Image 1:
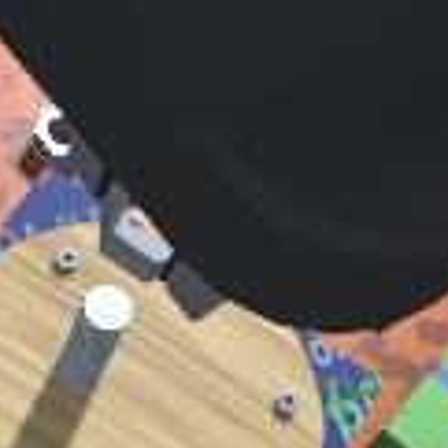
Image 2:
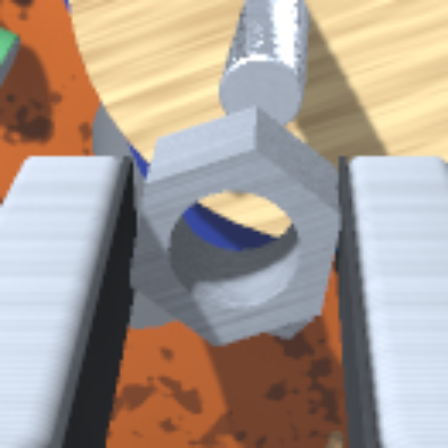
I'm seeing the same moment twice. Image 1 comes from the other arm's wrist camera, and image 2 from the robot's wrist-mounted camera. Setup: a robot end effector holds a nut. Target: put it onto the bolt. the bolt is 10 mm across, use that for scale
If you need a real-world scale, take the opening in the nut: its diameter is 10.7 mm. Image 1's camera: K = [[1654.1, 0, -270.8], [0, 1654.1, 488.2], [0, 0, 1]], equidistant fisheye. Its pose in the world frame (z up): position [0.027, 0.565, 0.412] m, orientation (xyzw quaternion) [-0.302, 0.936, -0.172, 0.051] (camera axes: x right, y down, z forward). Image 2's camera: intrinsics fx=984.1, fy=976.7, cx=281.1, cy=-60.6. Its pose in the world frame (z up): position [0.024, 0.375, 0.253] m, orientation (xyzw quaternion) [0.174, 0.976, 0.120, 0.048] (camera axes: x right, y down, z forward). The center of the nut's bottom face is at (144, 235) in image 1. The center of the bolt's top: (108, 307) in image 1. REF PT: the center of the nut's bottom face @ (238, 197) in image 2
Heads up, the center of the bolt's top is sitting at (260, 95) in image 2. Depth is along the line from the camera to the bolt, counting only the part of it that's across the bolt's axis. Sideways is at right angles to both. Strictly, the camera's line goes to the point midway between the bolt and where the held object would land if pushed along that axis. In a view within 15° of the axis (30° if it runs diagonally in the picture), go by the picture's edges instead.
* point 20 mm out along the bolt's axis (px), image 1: (132, 255)
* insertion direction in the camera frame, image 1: [-0.01, 0.35, 0.94]
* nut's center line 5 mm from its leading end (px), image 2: (236, 227)
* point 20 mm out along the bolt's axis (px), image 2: (245, 180)
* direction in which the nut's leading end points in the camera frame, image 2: [0.00, -0.25, 0.97]
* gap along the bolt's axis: 25.4 mm
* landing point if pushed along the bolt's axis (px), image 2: (259, 86)
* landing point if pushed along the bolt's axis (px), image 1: (112, 303)
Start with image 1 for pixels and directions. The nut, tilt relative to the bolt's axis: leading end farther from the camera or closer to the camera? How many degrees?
farther, 1 deg
